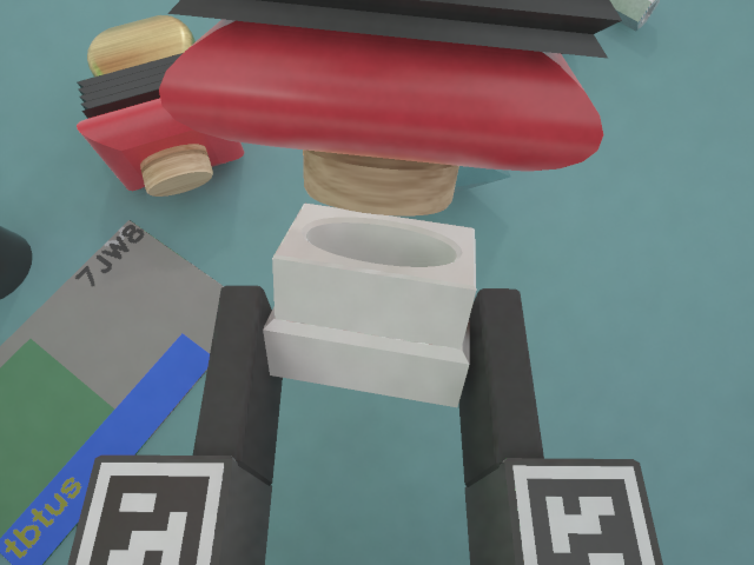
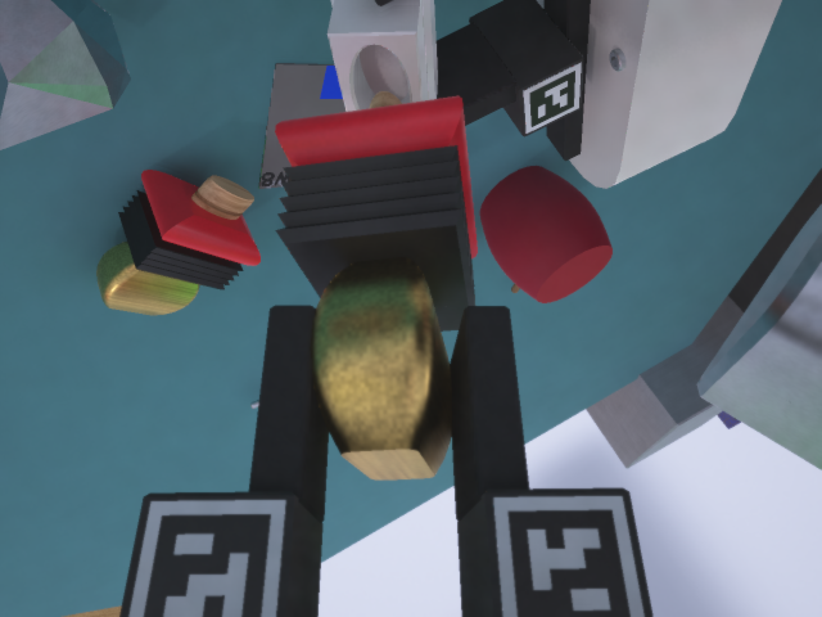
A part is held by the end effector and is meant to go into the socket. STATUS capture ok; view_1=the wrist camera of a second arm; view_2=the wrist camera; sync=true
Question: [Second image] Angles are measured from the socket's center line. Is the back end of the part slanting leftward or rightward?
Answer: It slants rightward.

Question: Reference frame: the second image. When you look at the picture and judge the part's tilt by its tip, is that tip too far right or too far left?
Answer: The tip is too far left.

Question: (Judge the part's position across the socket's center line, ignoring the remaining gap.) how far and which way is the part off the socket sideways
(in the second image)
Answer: 3 mm right

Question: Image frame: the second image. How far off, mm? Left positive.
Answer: -3 mm

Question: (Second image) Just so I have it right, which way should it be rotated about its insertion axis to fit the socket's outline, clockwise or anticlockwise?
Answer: Clockwise

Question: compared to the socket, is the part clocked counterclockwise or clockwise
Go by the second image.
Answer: counterclockwise

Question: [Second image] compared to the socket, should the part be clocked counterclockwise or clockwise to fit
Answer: clockwise

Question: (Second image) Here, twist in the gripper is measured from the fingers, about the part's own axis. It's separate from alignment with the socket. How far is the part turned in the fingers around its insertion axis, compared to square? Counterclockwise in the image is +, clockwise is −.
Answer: 11°

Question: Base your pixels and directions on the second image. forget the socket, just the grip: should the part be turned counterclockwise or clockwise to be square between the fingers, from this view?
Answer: clockwise
